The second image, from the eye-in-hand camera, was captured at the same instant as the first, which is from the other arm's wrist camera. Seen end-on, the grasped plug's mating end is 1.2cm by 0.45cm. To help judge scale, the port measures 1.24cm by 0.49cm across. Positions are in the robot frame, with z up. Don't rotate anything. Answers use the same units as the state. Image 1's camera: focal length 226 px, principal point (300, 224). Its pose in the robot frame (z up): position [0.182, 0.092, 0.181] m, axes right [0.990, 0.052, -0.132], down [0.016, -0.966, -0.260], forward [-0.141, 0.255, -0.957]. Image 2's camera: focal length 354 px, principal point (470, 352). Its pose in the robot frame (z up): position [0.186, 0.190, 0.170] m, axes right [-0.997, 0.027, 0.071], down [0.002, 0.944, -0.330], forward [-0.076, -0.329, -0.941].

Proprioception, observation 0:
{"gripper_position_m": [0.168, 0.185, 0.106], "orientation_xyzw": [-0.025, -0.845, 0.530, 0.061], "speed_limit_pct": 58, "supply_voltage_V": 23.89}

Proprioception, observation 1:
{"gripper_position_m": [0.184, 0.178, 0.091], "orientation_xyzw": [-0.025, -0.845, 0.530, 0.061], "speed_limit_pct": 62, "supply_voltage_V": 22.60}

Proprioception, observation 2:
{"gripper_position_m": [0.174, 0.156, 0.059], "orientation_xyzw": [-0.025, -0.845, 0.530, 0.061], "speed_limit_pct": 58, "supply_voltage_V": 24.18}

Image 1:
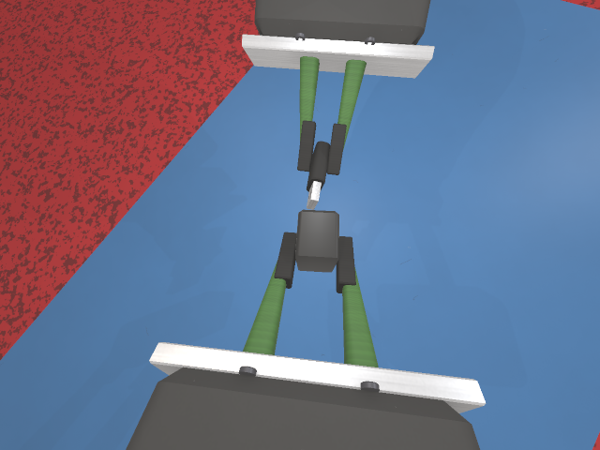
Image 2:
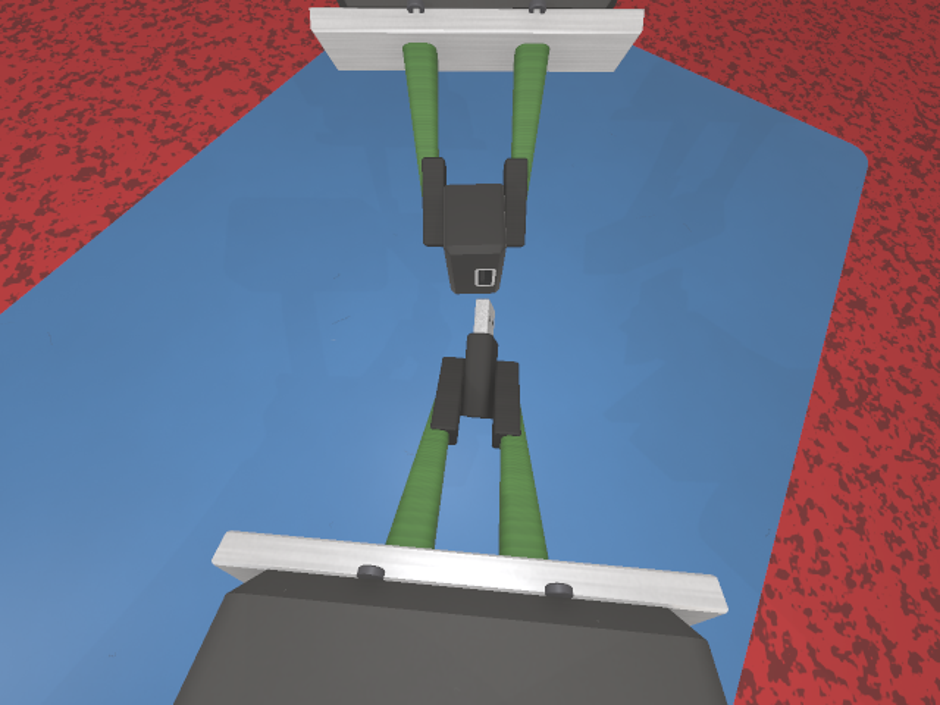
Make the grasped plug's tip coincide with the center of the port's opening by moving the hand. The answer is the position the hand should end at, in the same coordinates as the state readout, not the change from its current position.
[0.174, 0.145, 0.059]
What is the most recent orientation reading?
[-0.025, -0.845, 0.530, 0.061]
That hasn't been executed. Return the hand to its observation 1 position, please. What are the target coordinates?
[0.184, 0.178, 0.091]
